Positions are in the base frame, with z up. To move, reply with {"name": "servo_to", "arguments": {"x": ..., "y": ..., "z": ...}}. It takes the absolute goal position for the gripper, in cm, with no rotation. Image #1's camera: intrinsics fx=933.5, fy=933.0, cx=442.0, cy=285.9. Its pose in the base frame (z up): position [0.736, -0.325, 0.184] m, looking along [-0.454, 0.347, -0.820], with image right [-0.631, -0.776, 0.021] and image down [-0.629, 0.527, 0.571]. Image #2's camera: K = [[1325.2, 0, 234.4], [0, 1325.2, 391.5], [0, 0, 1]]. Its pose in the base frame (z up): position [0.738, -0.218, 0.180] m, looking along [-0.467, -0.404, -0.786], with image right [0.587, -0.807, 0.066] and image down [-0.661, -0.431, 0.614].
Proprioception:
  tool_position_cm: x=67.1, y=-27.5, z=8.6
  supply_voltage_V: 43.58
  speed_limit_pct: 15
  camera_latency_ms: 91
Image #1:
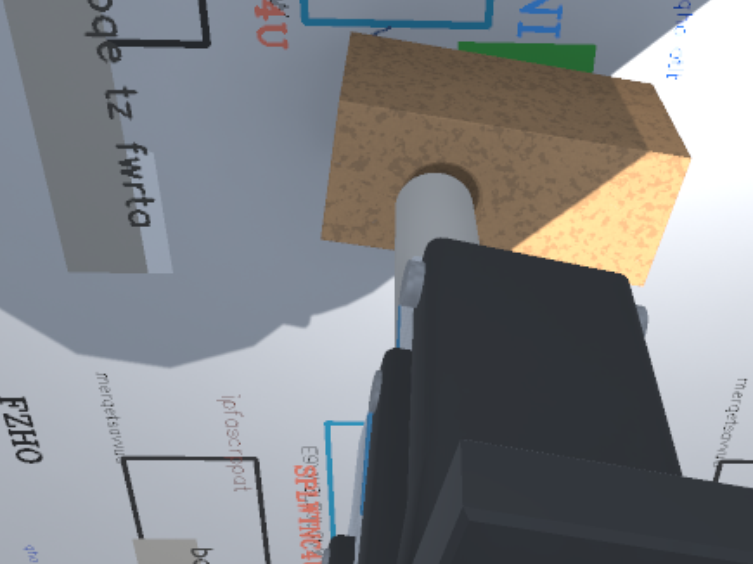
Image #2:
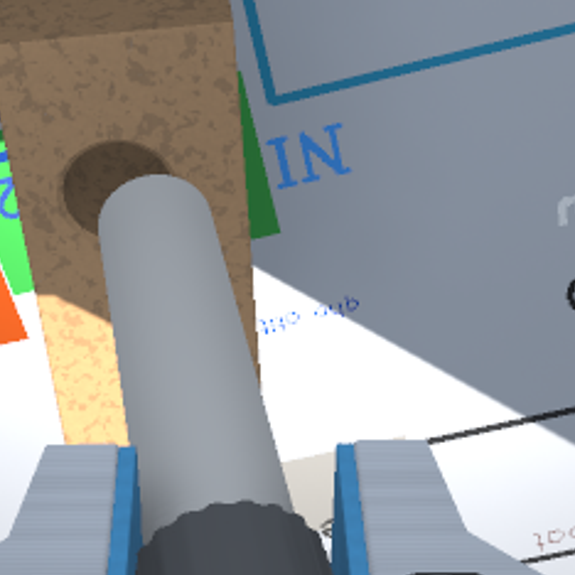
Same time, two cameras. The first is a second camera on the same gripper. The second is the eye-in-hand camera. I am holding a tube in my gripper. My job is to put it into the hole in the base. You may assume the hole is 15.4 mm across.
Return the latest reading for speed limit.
15%
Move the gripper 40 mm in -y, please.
{"name": "servo_to", "arguments": {"x": 67.1, "y": -31.5, "z": 8.6}}
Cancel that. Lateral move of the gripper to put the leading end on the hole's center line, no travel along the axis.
{"name": "servo_to", "arguments": {"x": 66.6, "y": -27.3, "z": 8.6}}
